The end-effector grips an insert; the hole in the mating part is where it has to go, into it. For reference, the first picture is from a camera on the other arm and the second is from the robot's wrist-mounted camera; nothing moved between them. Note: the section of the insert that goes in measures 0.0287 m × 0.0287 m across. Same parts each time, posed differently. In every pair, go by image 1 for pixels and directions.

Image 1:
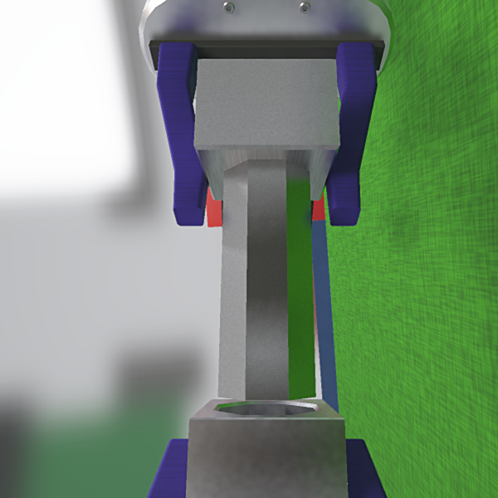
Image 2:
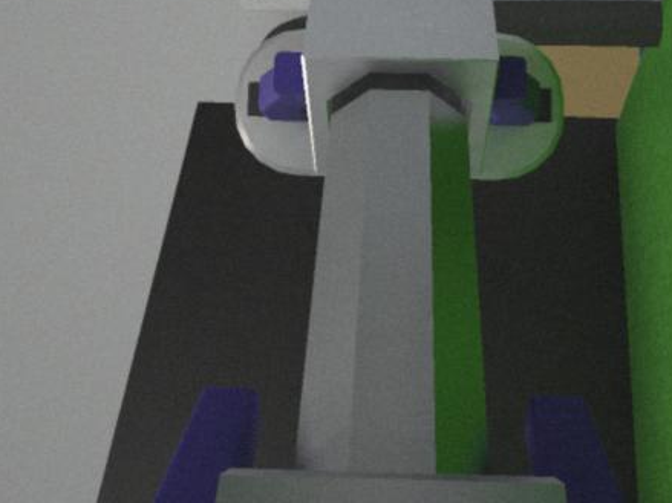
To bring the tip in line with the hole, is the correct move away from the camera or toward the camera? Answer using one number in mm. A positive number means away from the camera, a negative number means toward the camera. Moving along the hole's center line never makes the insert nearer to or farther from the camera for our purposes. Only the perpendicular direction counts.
0.0
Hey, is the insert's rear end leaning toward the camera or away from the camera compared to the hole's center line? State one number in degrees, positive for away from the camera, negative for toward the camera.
0.0
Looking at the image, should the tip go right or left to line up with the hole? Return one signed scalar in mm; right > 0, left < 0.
0.0
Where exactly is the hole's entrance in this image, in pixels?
x=266, y=407
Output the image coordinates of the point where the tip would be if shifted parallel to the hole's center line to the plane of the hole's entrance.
x=266, y=407

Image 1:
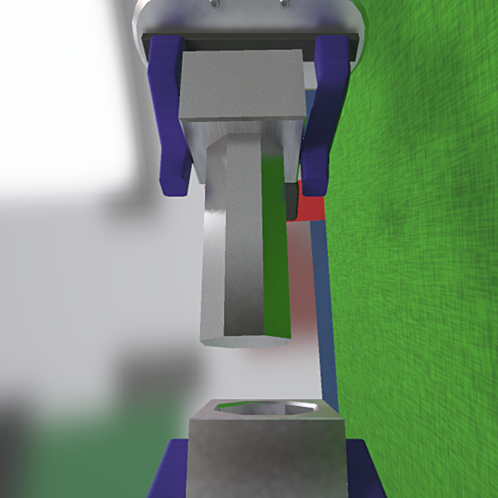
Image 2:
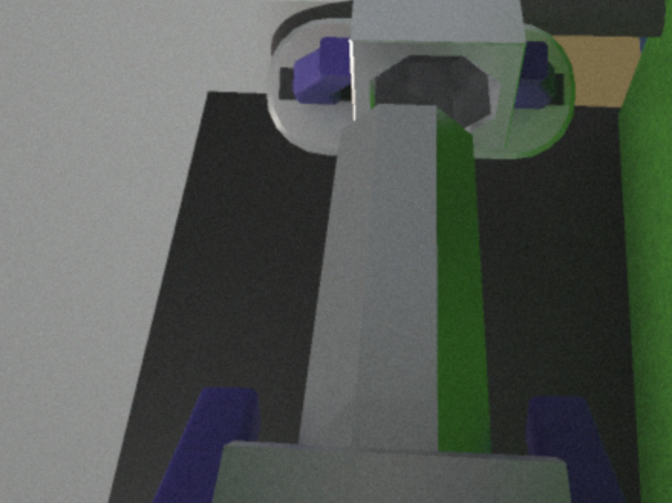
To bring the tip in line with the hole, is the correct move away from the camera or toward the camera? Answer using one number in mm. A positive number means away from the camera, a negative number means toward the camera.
-4.7
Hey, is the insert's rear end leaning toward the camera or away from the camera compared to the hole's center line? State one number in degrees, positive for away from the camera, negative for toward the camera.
6.7
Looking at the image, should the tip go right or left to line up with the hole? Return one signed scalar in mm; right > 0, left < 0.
6.6
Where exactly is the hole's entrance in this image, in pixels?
x=266, y=407
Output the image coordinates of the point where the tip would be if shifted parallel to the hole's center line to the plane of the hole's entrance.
x=245, y=405
